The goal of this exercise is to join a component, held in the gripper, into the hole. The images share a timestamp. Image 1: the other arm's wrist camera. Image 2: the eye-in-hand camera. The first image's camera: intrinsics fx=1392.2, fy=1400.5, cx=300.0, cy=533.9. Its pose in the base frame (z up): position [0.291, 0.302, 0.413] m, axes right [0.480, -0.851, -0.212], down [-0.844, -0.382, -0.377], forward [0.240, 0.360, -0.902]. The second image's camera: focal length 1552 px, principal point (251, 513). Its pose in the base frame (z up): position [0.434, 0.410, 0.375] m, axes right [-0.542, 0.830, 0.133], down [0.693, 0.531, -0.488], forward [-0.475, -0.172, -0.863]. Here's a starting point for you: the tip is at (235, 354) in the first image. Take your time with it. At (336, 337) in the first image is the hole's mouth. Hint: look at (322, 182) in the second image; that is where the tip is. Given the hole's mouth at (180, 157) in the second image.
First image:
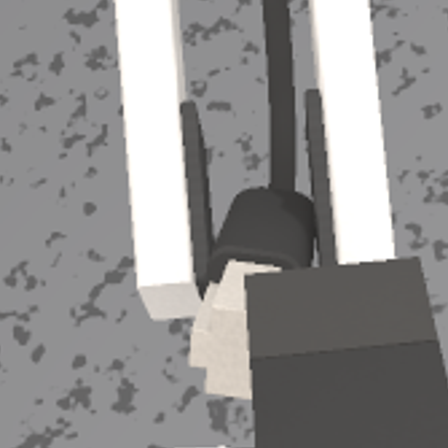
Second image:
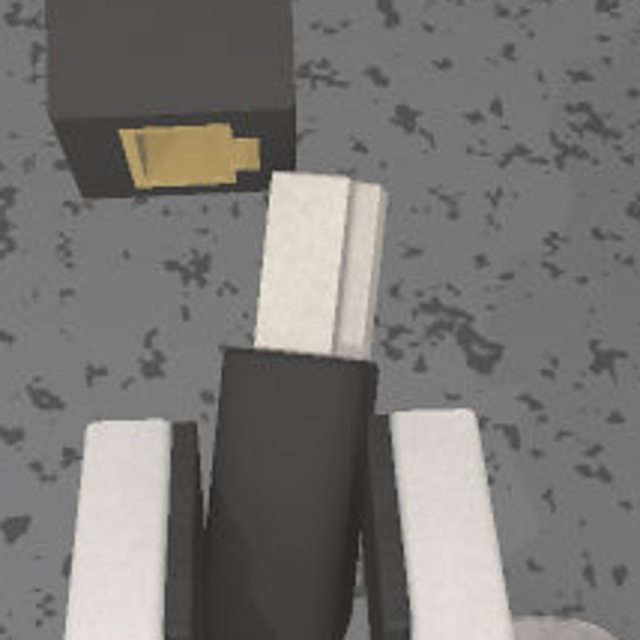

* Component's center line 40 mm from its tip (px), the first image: (272, 237)
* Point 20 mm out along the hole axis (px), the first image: (323, 244)
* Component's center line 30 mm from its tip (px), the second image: (286, 523)
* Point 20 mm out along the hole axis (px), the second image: (188, 386)
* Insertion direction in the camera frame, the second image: [-0.04, -0.99, 0.12]
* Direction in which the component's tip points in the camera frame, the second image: [0.10, -0.99, -0.10]
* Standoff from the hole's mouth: 1.9 mm
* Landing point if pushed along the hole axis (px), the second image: (321, 160)
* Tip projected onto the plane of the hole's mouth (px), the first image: (235, 364)
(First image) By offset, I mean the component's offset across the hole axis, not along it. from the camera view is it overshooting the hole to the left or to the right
to the left
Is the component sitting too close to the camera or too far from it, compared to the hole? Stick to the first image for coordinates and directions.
Too far
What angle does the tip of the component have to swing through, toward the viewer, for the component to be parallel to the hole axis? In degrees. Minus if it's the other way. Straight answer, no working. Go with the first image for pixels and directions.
-12.8
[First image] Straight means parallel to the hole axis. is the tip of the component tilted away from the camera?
no
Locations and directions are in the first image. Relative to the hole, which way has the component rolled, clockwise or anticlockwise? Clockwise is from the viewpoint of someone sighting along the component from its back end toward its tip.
Anticlockwise
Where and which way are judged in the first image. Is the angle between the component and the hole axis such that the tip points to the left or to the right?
Left
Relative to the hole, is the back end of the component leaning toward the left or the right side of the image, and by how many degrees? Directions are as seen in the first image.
Toward the right side, 8.4 degrees
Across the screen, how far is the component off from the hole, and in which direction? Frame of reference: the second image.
12.2 mm to the right
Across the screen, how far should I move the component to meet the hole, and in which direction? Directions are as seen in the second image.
12.2 mm to the left
